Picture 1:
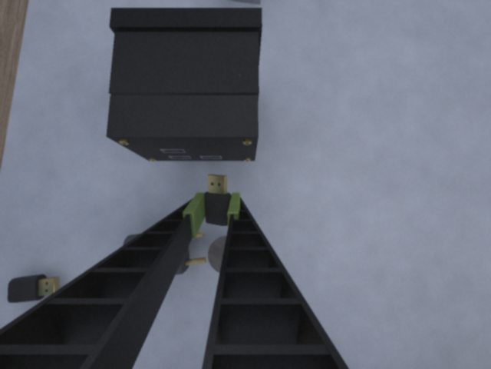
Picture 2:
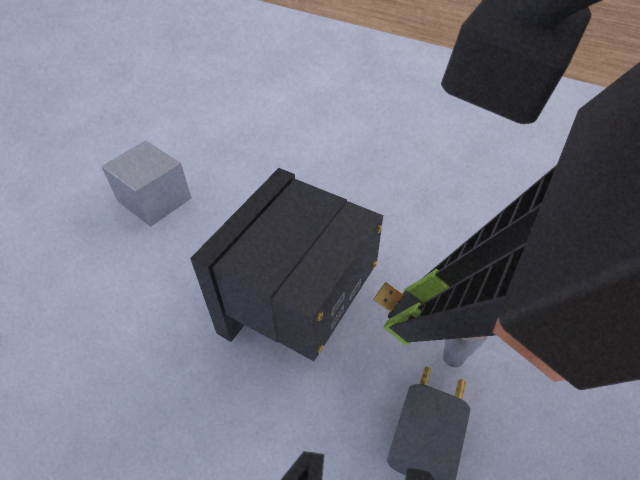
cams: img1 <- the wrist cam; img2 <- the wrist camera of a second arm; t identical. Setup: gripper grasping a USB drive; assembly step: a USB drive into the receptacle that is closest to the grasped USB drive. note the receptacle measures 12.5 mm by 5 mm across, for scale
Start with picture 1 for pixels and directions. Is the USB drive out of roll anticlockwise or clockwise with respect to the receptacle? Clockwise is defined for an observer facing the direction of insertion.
anticlockwise

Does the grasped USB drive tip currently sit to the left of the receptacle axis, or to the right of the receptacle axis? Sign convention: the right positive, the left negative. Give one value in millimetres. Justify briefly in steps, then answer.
Tip at [217, 174], receptacle at [211, 157]
Gap along the axis ≈ 12.3 mm
Pushed straight in, it lands at [217, 156]
Its miss has a component of 6.7 px to the right
Scale that way ≈ 1.55 px/mm
Offset = 6.7 / 1.55 = 4.3 mm
So: 4.3

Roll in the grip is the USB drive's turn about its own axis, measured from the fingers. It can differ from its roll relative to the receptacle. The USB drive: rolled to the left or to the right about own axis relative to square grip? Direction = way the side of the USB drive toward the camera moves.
left

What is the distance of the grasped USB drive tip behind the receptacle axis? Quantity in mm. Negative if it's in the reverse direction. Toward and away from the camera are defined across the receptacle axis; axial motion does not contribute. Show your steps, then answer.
Picture 1: tip at [217, 174], receptacle at [211, 157]
Picture 2: tip at [379, 290], receptacle at [355, 289]
Let g be the gap along the axis, d the offset away from picture 1's camera, and s the offset to the right in picture 1
s ≈ 4.3 mm
In picture 1 it looks 10.9 mm out along the axis: 0.96 g + 0.29 d = 10.9
In picture 2 it looks -5.2 mm across the axis (down is positive): 0.67 d - 0.74 s = -5.2
Solving: g = 12.3 mm, d = -3.0 mm
So: -3.0

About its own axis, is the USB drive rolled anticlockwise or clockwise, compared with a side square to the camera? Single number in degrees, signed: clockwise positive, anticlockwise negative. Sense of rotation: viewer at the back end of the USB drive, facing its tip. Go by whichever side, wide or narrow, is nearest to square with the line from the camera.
-31

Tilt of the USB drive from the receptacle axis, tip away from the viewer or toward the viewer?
toward
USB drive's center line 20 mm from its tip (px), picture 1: [217, 204]
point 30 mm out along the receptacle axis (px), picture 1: [210, 202]
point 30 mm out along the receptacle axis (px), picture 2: [404, 312]
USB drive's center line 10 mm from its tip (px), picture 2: [393, 301]
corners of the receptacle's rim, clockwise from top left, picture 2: [360, 279], [360, 284], [349, 300], [350, 295]
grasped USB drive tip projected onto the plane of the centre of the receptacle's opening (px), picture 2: [359, 281]
